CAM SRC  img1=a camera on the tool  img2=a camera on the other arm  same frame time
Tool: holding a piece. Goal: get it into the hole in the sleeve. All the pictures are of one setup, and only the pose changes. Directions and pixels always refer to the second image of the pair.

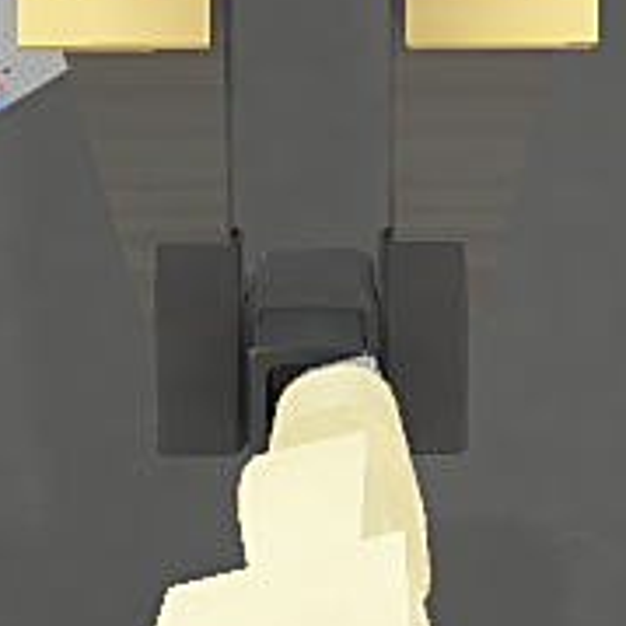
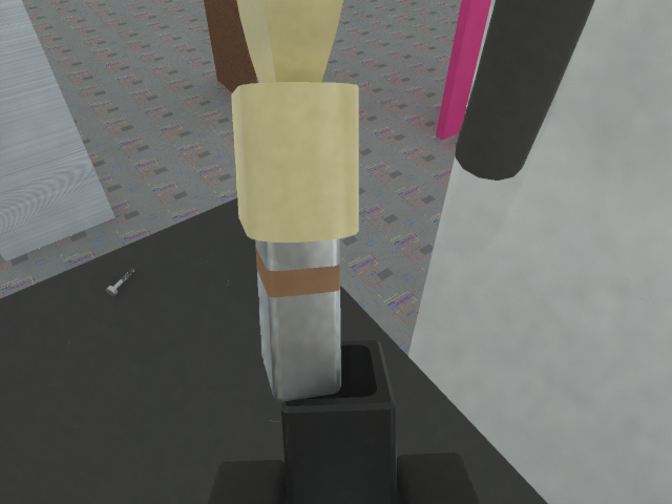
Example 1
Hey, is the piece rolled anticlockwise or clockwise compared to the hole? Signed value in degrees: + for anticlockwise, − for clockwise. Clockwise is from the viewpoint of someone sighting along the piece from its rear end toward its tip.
14
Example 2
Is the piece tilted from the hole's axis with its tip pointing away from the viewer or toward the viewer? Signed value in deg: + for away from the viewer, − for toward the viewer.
0
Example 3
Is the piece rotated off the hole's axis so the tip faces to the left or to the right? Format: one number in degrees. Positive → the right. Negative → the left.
-1
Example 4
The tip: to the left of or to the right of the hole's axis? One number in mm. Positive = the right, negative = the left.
-3.8
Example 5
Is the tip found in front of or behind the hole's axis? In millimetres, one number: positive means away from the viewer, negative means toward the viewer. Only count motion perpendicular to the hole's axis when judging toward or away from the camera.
-0.8
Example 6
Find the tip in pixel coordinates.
[299, 372]
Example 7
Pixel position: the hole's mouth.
[337, 368]

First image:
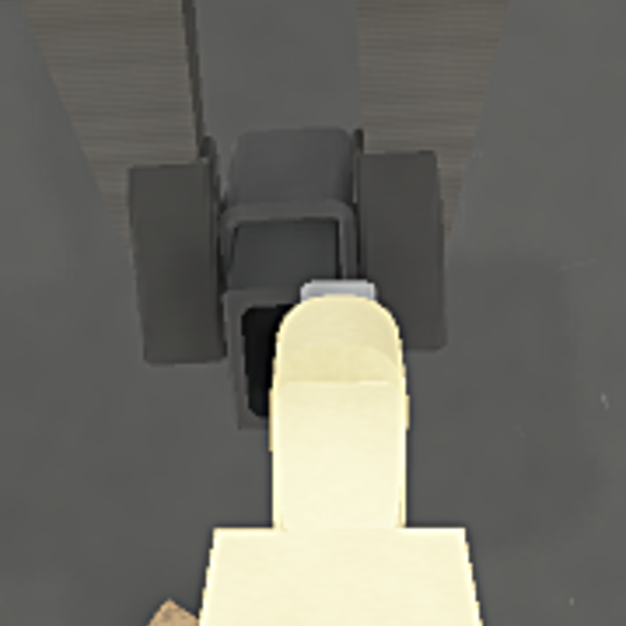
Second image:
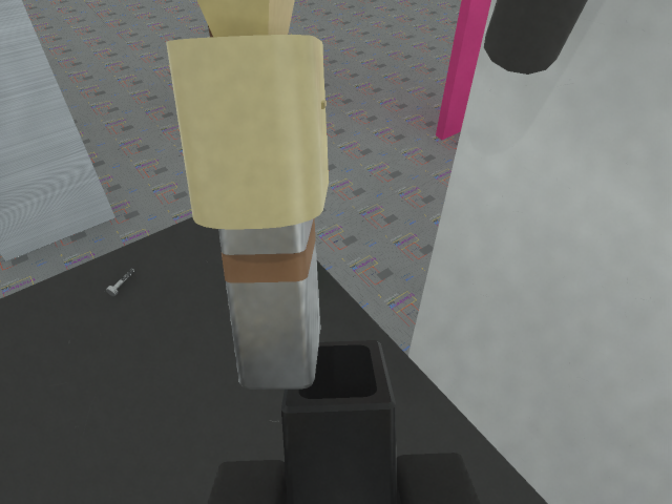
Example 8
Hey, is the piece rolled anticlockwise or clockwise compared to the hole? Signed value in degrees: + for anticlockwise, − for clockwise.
-3
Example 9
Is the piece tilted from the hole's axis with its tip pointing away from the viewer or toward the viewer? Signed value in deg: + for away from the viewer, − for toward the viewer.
7
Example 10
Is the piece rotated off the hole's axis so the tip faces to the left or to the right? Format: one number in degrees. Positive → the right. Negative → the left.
1
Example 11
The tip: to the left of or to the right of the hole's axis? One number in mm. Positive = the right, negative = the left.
-5.0
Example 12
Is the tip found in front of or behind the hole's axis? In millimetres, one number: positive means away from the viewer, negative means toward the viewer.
-3.4
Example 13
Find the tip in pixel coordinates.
[283, 356]
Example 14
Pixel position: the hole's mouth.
[337, 368]

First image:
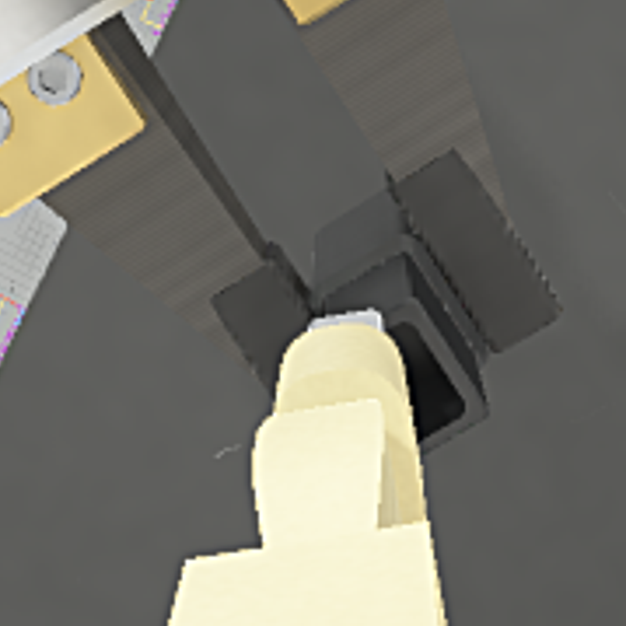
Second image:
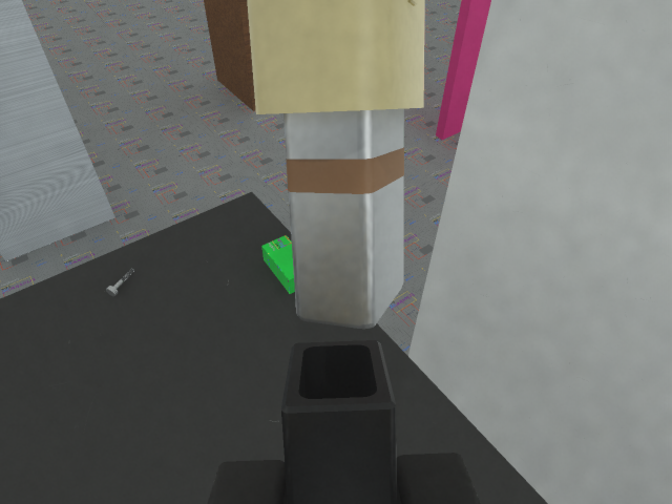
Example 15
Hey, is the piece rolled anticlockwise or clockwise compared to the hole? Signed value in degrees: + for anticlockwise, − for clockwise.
-22
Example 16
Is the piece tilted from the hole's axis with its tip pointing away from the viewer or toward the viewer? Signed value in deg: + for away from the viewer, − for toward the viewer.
2
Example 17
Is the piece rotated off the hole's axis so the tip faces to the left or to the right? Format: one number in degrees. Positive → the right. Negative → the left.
0
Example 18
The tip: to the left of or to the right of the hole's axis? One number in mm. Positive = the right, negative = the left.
1.7
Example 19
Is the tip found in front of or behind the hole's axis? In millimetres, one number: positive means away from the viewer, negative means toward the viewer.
-6.8
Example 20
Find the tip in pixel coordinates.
[353, 301]
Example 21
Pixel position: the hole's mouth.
[337, 368]
